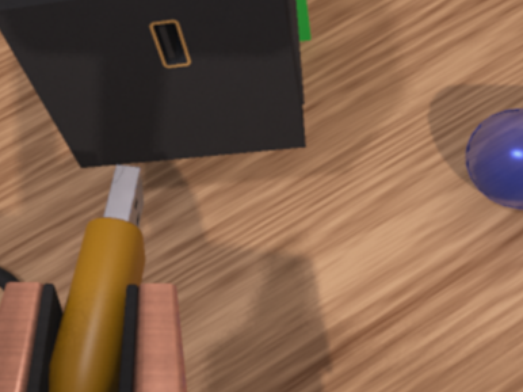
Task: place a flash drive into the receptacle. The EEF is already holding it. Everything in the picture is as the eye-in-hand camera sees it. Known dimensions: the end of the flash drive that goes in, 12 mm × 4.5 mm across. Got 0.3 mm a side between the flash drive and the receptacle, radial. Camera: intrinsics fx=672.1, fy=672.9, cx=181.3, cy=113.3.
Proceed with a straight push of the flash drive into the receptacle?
Not yet. Tilt the flash drive's tail end 5 deg right, pivoting on its leading end. Twist it 13 deg counterclockwise, as seen from its tail end. Move the flash drive 4.9 mm right and 1.5 mm to the near side. Then guide it straight in.

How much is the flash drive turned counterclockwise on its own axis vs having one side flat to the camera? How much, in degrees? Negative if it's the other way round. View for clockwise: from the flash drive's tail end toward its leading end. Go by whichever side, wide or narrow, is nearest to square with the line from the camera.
11

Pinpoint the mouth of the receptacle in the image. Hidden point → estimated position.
(170, 44)

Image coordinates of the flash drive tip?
(130, 183)

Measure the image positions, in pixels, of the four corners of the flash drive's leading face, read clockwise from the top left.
(116, 163), (140, 166), (144, 202), (121, 199)

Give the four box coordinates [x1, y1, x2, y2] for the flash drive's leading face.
[116, 163, 144, 202]

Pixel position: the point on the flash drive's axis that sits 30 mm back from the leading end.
(94, 344)

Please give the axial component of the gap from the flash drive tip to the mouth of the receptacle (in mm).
35.9 mm

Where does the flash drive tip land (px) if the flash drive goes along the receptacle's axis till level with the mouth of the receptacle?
(147, 46)
